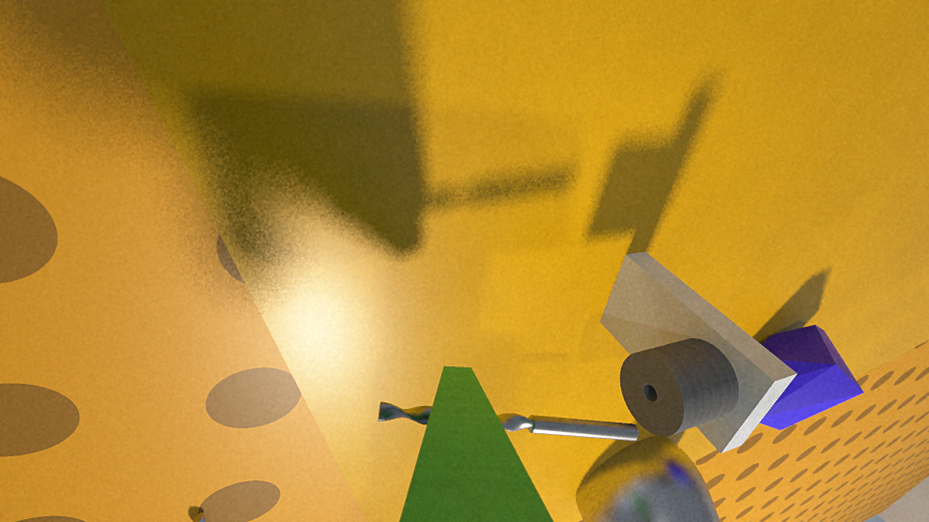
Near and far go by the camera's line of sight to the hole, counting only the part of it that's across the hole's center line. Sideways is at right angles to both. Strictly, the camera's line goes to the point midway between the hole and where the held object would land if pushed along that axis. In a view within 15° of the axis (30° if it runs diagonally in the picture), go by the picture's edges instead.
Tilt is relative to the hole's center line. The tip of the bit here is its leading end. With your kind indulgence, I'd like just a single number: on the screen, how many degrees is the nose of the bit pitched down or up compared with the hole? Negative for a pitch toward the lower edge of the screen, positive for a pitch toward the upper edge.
-18°
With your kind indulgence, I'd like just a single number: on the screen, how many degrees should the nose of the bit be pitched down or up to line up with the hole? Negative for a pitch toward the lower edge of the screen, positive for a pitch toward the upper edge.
+18°
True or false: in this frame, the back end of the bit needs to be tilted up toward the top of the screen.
False
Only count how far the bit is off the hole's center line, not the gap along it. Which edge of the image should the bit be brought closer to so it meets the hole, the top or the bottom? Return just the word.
top
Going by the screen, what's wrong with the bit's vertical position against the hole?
It's low
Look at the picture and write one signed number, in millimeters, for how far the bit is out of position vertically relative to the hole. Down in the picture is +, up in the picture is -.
+5.9 mm
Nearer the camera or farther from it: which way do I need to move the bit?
Farther from it.
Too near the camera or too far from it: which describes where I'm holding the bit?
Too near the camera.
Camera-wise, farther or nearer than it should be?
Nearer
